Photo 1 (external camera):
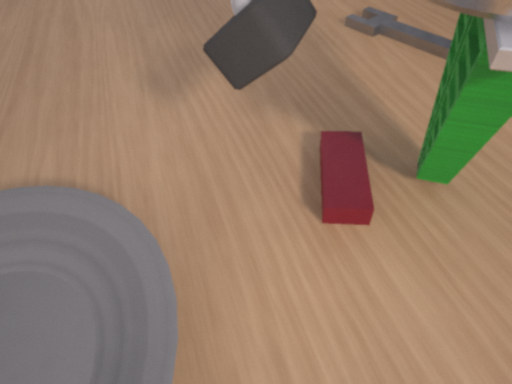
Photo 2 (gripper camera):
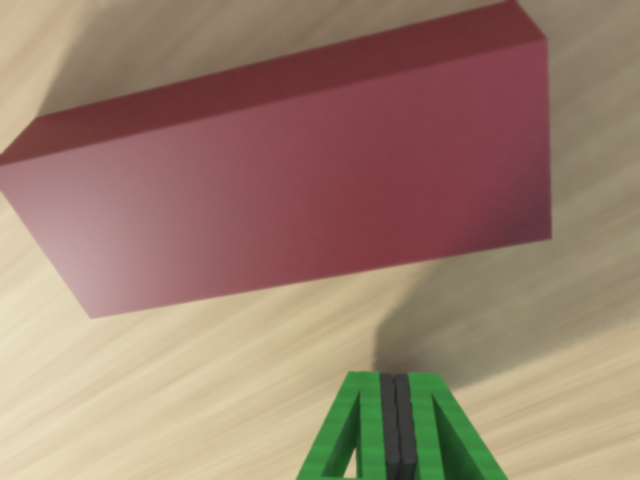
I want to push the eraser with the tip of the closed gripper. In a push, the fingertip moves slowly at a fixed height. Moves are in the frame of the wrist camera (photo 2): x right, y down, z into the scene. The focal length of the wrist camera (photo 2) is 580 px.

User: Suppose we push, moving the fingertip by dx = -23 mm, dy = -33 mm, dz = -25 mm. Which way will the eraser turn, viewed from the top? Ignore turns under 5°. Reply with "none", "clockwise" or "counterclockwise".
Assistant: clockwise

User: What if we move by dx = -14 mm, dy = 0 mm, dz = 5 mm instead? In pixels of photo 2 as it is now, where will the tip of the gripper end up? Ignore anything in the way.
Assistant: (302, 394)
